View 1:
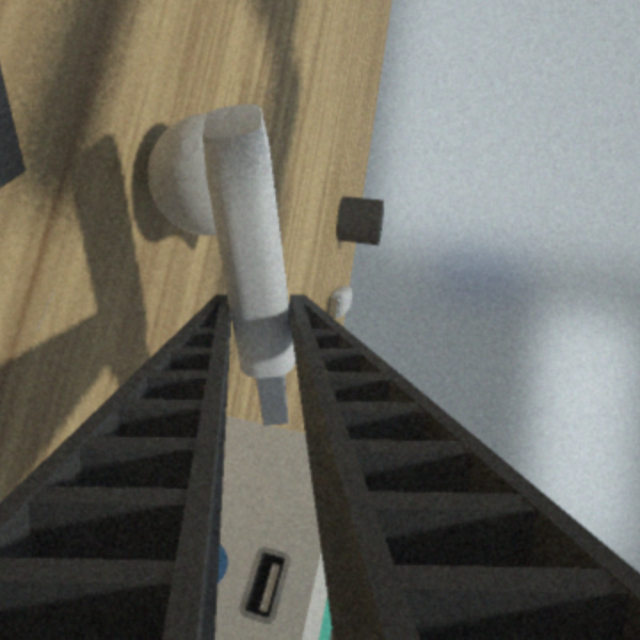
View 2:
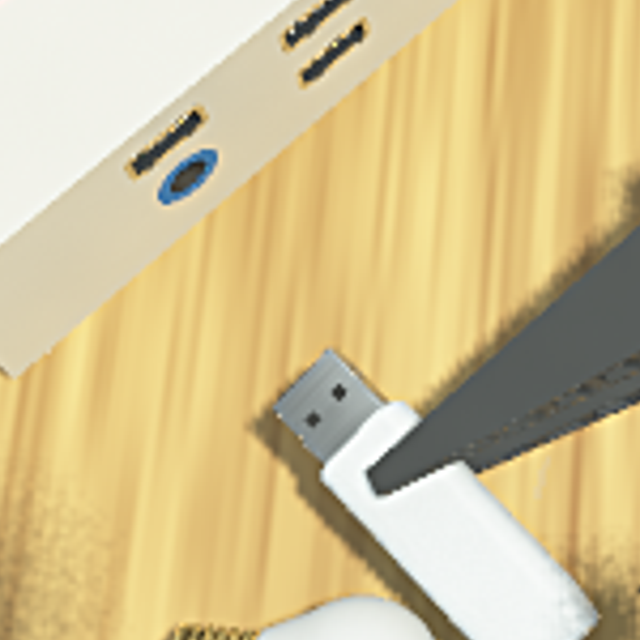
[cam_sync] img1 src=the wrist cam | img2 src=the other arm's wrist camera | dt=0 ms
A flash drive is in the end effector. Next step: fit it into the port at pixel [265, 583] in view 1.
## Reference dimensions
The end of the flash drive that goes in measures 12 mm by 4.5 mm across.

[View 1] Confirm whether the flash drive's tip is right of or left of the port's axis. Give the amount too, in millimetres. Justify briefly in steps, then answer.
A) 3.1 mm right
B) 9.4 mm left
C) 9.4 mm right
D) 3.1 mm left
Tip at x=274, y=400, port at x=265, y=583
Gap along the axis ≈ 42.5 mm
Pushed straight in, it lands at x=278, y=544
Its miss has a component of 14.7 px right
Scale that way ≈ 4.78 px/mm
Offset = 14.7 / 4.78 = 3.1 mm
Answer: A

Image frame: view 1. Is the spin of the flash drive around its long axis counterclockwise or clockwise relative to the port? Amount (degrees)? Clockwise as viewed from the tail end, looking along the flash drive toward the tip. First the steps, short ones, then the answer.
Across its tip, its midline runs from x=262, y=401 to x=287, y=399
Matched to the port, that would run from x=263, y=398 to x=286, y=402
So it's rolled about 18° counterclockwise
Answer: counterclockwise, 18°

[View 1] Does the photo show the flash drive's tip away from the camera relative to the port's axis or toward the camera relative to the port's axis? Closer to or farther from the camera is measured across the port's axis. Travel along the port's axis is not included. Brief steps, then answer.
View 1: tip at x=274, y=400, port at x=265, y=583
View 2: tip at x=304, y=377, port at x=166, y=142
Let g be the gap along the axis, d the offset away from view 1's camera, and s the offset to the right in view 1
s ≈ 3.1 mm
In view 1 it looks 28.3 mm out along the axis: 0.5 g + 0.87 d - 0.02 s = 28.3
In view 2 it looks 37.8 mm out along the axis: 0.9 g + 0.1 d - 0.42 s = 37.8
Solving: g = 42.5 mm, d = 8.2 mm
Answer: away

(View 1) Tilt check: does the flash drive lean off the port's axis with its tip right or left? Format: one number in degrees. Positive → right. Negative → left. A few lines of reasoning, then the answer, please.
Tip at x=274, y=400
50 mm back along its center line: x=236, y=143
If it were straight, that would be at x=267, y=144
The difference has a component of 31.3 px left
At about 6.95 px/mm, that's 31.3 / 6.95 = 4.5 mm
Its tail end leans asin(4.5 / 50) = 5° that way, so its tip points right
Answer: 5

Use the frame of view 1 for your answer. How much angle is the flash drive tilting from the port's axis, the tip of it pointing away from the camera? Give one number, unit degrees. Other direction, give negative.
-1
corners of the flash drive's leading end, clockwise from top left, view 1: x=261, y=378, x=285, y=376, x=289, y=424, x=263, y=427
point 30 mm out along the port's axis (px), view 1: x=261, y=485
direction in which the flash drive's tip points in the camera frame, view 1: [0.14, 0.88, 0.44]
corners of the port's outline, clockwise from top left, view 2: x=129, y=163, x=195, y=108, x=203, y=121, x=137, y=176
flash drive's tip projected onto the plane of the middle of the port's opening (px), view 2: x=120, y=179
